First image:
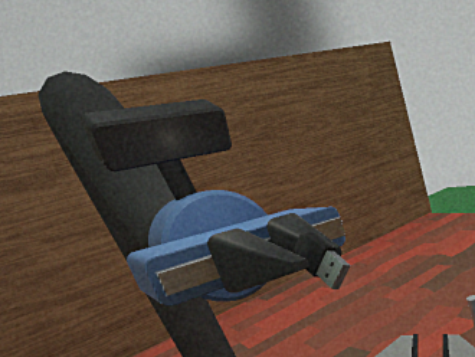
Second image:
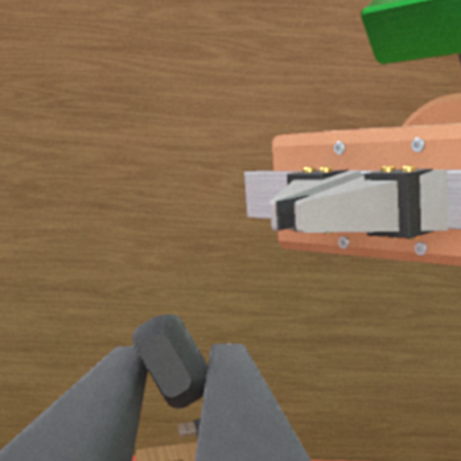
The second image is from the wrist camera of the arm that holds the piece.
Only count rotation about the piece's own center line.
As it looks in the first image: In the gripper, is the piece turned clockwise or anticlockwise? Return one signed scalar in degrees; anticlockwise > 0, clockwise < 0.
-29
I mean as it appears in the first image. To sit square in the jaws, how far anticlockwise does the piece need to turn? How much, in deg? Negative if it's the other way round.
+29
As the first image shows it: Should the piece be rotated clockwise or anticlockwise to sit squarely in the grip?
anticlockwise
